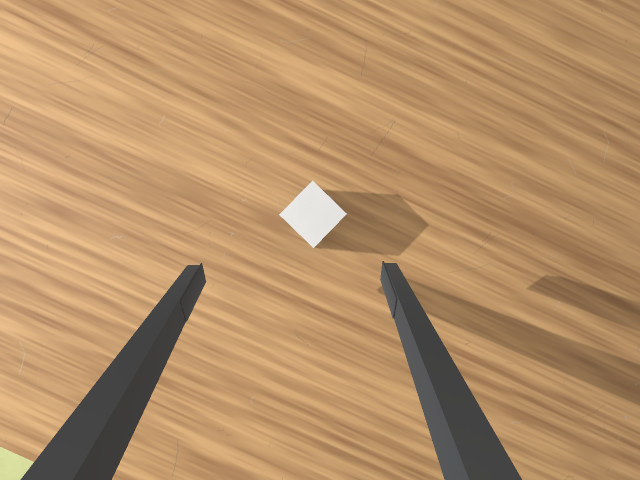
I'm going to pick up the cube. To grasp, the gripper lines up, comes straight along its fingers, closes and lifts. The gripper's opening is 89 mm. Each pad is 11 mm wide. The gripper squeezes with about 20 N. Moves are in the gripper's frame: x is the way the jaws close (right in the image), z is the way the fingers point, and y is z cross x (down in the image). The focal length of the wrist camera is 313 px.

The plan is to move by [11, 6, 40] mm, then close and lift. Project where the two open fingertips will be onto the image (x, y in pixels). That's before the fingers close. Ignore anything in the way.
[243, 242] and [385, 241]

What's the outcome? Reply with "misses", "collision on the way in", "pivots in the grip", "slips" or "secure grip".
slips

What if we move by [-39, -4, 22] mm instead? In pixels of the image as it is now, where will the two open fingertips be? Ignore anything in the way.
[143, 244] and [304, 242]

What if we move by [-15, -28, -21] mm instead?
[136, 245] and [360, 243]

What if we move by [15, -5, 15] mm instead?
[238, 248] and [403, 247]

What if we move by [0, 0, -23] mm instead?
[188, 303] and [391, 300]

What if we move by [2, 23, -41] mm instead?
[189, 372] and [398, 368]

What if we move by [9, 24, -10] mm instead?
[223, 322] and [396, 320]

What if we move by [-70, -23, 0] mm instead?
[42, 232] and [237, 230]

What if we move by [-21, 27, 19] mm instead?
[186, 291] and [336, 289]
